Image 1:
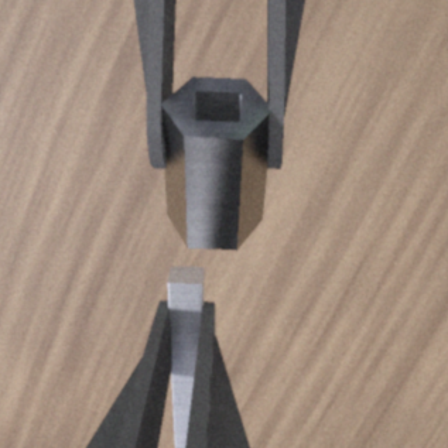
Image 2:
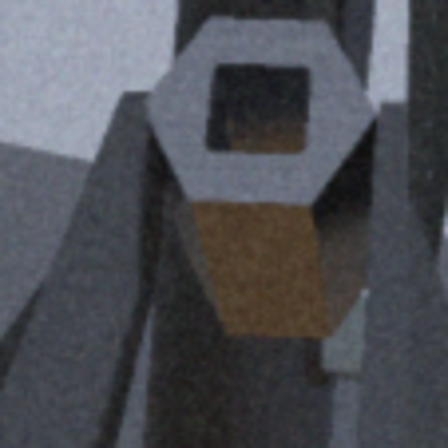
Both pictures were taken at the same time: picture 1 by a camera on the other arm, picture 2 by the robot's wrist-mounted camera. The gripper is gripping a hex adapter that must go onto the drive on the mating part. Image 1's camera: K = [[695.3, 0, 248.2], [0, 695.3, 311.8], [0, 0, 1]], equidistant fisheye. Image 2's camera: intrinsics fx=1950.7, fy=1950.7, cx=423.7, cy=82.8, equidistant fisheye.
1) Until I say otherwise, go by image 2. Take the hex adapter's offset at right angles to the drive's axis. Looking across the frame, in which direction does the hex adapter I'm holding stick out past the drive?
To the left.
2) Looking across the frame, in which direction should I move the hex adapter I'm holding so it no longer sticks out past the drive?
To the right.
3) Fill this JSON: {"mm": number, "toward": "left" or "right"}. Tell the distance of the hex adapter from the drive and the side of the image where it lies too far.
{"mm": 5, "toward": "left"}
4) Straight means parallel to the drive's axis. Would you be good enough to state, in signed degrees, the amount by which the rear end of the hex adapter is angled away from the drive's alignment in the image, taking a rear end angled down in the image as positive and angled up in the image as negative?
-23°
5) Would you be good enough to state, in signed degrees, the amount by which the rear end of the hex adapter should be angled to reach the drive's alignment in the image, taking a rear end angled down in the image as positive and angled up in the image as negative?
+23°
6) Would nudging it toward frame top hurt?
Yes
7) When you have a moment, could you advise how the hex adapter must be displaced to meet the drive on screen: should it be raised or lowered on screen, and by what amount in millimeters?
Lowered, 6 mm
